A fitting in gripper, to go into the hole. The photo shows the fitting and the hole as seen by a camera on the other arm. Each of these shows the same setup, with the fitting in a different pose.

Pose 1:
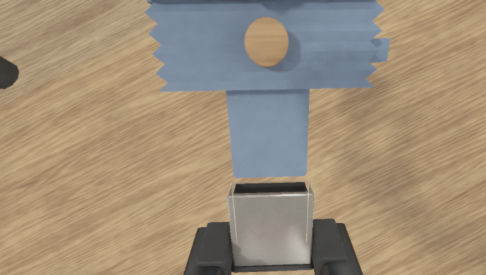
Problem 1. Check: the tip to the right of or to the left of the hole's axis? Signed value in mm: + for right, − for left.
0.0

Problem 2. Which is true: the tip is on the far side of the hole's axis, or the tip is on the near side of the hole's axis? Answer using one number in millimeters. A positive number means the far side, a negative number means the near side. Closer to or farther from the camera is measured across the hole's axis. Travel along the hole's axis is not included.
0.0

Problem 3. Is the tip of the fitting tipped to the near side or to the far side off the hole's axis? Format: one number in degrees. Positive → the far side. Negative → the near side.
0

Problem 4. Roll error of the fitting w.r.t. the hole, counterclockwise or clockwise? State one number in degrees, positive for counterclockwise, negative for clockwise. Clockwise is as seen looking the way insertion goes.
0
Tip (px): (270, 173)
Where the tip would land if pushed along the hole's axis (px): (270, 187)

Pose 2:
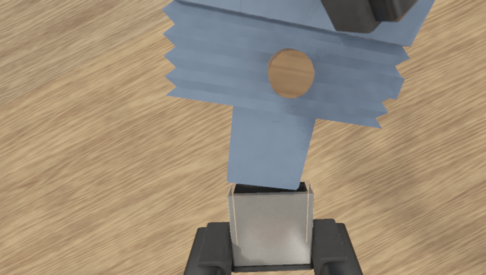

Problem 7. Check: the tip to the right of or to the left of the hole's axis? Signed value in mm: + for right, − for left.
-2.5

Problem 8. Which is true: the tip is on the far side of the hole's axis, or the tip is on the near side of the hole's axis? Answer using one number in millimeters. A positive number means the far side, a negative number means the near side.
-0.1

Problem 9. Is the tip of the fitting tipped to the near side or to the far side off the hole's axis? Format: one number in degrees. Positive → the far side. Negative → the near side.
7

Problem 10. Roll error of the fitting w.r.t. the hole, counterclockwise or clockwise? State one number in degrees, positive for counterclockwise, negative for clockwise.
2
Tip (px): (262, 181)
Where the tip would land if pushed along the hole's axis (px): (262, 187)

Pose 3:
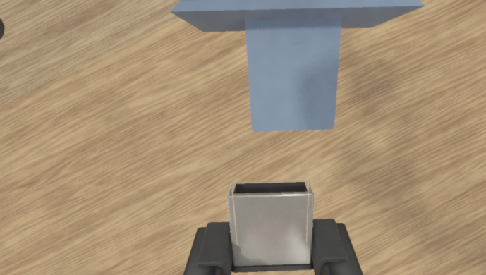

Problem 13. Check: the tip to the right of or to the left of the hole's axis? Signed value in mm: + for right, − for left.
6.9

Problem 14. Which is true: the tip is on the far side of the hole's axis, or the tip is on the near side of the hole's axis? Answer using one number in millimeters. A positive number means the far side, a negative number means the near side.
-3.0

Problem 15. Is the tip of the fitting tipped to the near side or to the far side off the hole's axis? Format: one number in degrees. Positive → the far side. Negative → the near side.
1

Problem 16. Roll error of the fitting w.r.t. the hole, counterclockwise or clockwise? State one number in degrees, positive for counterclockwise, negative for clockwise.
0
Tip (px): (292, 128)
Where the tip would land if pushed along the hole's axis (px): (291, 191)

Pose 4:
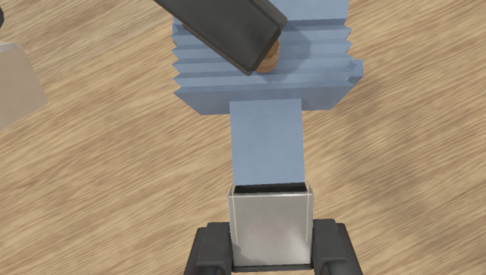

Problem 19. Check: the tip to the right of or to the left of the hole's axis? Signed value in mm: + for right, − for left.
-0.3

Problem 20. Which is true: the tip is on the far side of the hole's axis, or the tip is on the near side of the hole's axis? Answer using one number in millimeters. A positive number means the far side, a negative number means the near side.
0.1

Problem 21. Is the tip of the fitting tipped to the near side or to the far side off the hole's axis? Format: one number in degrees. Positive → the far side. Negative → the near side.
-22

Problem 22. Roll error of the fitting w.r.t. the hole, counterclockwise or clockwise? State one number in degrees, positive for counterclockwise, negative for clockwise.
0

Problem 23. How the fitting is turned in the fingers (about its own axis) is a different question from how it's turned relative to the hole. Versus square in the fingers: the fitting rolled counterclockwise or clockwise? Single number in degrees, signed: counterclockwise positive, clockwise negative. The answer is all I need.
1
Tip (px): (269, 183)
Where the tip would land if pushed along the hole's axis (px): (269, 187)

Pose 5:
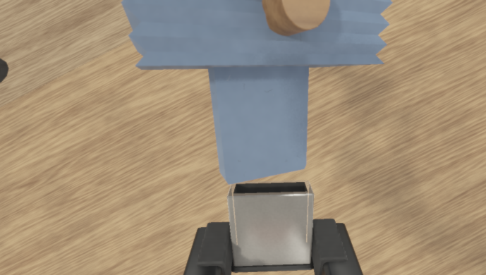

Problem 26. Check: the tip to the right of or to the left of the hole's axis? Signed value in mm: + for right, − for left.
-1.7

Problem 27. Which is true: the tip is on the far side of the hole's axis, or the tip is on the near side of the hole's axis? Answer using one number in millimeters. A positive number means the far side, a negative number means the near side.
-11.2

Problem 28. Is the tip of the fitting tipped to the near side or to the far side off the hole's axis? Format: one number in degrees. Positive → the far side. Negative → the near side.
0

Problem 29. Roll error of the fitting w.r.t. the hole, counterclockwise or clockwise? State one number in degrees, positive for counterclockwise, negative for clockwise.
24
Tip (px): (264, 172)
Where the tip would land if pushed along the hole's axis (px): (265, 204)

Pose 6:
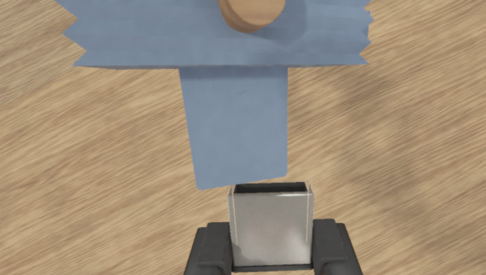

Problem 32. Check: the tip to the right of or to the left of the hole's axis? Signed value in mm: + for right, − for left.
-8.2

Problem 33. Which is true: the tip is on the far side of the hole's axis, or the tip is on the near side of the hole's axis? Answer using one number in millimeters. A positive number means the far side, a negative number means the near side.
-14.5

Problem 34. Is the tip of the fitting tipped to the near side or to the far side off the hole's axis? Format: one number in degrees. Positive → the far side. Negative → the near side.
0

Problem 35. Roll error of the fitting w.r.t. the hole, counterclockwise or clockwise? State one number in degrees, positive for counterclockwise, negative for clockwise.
18
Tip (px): (242, 178)
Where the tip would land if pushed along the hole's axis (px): (244, 211)

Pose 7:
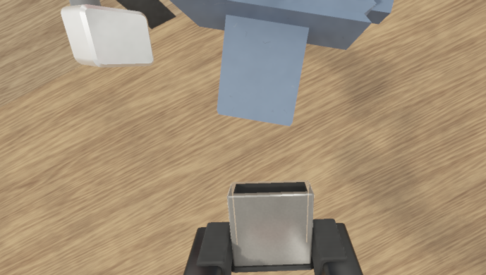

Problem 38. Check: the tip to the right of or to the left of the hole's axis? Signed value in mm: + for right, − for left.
-4.0

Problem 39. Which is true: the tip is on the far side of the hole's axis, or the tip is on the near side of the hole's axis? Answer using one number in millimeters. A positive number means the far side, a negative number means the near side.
3.4

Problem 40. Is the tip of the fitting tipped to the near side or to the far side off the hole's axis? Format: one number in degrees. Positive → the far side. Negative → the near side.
-6

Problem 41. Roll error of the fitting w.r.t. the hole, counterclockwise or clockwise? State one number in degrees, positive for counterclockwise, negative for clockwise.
-6
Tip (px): (255, 119)
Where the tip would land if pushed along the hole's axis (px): (258, 183)

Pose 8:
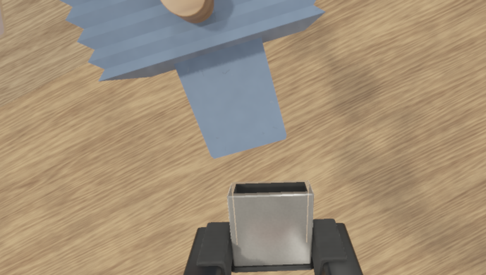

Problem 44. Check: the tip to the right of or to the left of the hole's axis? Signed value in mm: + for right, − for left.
-6.0

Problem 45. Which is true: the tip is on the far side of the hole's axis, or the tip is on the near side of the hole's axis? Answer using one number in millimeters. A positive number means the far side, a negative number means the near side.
-1.4

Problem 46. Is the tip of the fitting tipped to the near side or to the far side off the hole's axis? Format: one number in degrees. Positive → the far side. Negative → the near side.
1

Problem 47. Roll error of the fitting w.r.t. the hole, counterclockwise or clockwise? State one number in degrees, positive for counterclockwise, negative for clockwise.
1
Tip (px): (250, 145)
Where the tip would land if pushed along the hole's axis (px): (252, 190)
